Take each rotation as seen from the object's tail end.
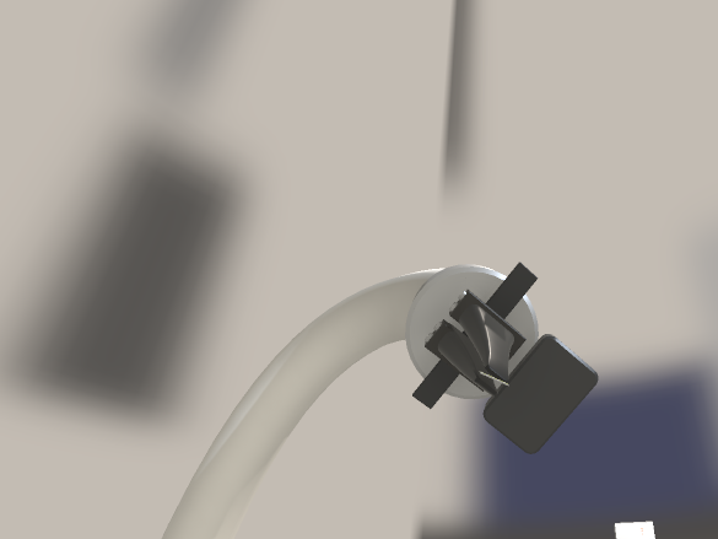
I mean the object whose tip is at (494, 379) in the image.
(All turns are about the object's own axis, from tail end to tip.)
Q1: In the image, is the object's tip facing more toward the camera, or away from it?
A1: toward

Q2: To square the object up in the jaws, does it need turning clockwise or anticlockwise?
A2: anticlockwise
